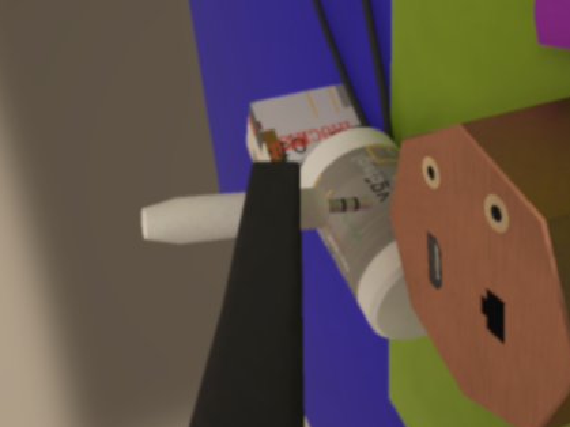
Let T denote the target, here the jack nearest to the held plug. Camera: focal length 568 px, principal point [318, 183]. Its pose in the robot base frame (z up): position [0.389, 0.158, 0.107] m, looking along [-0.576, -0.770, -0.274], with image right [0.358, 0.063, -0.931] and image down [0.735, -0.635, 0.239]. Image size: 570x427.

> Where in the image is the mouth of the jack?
[431, 172]
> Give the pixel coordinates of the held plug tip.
[370, 202]
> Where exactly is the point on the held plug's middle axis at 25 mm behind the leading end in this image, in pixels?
[278, 211]
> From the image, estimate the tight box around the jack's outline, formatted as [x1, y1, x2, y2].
[427, 165, 435, 180]
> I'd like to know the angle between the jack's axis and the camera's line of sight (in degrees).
63
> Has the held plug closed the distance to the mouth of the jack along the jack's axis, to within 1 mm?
No
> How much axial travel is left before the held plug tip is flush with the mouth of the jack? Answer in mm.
17 mm
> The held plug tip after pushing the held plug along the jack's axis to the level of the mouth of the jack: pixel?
[428, 186]
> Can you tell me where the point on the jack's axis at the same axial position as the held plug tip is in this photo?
[371, 188]
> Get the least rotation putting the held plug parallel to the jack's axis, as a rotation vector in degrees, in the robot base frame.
[13, 2, 0]
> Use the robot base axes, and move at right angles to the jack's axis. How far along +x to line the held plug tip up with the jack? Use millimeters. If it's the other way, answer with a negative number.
-1
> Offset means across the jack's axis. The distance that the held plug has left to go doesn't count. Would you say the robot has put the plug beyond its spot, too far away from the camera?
Yes
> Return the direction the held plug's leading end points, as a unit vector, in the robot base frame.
[0.03, -0.23, -0.97]
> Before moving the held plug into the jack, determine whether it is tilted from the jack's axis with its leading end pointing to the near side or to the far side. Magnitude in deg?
10° to the far side
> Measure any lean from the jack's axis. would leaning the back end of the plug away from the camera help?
yes
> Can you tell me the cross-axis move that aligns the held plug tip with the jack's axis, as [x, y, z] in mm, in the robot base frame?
[-0.7, 4.8, 0.0]
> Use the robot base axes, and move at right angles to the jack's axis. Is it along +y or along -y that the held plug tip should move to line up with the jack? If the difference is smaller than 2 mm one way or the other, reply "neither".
+y
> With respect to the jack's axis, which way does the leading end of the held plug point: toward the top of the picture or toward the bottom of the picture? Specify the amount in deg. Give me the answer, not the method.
9° down
